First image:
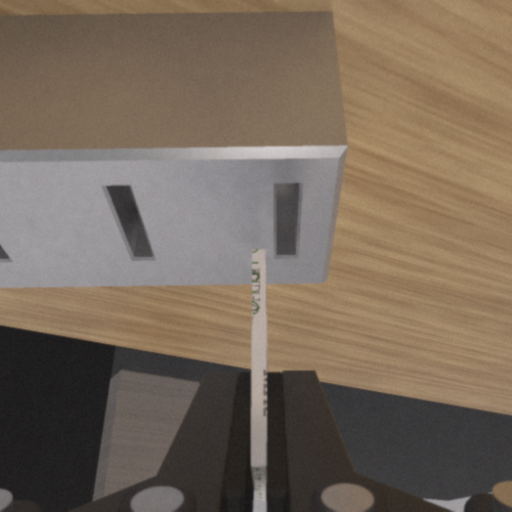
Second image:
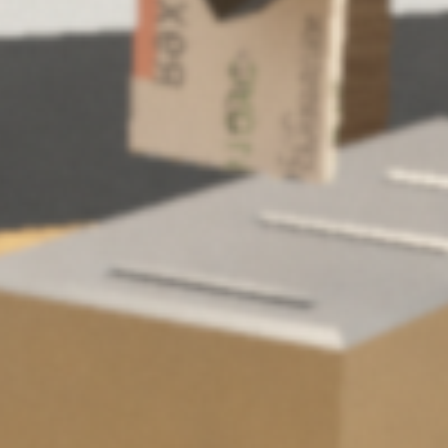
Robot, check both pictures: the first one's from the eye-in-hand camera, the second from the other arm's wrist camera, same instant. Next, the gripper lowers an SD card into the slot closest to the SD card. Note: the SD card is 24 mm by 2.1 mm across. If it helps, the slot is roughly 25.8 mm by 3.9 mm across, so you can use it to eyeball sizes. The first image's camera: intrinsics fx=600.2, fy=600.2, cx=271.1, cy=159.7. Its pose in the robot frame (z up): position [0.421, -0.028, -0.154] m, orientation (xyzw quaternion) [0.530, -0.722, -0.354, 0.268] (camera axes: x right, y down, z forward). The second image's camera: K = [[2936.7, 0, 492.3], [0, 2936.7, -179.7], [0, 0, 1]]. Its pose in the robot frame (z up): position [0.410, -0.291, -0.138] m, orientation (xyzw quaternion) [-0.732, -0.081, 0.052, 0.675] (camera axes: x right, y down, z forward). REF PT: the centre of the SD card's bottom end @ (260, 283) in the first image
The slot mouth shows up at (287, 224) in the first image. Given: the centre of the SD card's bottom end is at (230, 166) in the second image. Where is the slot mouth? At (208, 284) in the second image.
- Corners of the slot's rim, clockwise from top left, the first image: (276, 185), (299, 184), (295, 257), (276, 257)
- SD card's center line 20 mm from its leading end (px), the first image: (260, 399)
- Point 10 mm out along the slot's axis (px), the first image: (288, 273)
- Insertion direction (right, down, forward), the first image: [-0.01, -0.80, 0.61]
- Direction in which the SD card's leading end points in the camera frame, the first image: [-0.01, -0.78, 0.63]
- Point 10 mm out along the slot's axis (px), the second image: (210, 189)
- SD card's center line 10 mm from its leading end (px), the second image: (235, 72)
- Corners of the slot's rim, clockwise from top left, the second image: (94, 271), (116, 263), (325, 298), (305, 306)
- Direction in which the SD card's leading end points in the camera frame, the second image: [-0.06, 0.99, 0.10]
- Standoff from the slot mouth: 11.5 mm
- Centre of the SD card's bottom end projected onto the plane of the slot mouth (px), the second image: (227, 274)
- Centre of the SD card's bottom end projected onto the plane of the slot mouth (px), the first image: (260, 227)
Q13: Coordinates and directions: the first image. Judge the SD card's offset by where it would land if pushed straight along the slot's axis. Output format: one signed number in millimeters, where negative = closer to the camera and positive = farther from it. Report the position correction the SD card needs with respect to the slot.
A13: -0.9
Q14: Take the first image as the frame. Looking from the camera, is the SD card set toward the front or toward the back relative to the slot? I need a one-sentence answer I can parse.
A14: It is set toward the back.
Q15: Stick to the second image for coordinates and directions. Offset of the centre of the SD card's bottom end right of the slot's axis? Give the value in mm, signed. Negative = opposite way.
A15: 1.9
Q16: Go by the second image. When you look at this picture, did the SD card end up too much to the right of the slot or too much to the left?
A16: right
